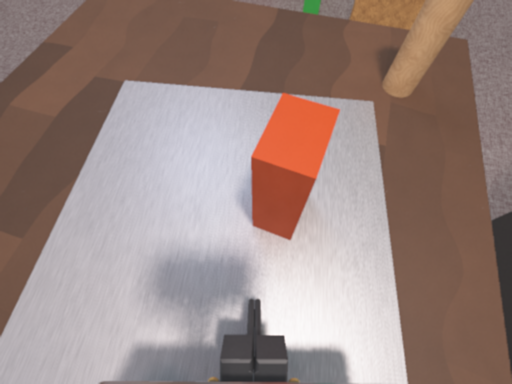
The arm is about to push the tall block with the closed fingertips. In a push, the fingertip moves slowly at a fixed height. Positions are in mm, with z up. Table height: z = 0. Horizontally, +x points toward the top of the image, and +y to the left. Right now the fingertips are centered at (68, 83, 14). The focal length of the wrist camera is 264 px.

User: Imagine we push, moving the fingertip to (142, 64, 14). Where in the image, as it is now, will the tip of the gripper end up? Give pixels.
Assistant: (280, 211)

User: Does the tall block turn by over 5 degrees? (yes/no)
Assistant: no
